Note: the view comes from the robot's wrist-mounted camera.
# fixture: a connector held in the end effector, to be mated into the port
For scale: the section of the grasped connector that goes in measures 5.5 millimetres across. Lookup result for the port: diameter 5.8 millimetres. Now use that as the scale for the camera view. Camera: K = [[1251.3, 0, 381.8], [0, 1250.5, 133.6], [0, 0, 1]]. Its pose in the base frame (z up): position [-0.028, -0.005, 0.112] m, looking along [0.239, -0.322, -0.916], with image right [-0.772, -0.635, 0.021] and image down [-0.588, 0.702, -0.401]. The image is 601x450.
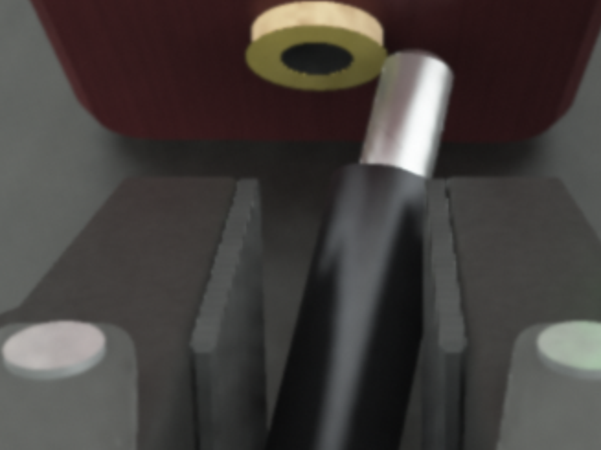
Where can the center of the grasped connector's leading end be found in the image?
(420, 61)
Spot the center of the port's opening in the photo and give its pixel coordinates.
(316, 58)
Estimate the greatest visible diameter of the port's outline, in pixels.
74 px
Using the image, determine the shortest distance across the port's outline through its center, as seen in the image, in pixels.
33 px
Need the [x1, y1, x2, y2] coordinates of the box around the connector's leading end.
[396, 49, 444, 73]
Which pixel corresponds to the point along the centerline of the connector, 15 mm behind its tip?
(379, 239)
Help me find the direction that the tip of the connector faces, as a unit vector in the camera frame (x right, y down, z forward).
[0.21, -0.89, 0.40]
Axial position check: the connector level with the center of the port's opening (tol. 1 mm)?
Yes
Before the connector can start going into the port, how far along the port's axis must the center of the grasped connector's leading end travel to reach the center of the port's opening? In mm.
1 mm
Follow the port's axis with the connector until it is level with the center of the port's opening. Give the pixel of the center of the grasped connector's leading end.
(420, 55)
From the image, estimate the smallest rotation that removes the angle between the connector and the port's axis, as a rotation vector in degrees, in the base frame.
[0, 0, 12]
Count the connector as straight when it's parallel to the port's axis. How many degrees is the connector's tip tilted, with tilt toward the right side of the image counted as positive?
12°
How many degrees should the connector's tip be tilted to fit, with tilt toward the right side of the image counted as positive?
-12°
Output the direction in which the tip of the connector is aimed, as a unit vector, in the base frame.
[0.46, -0.89, -0.01]
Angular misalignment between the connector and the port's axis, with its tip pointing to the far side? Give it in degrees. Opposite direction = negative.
0
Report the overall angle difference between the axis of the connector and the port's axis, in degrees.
12 degrees
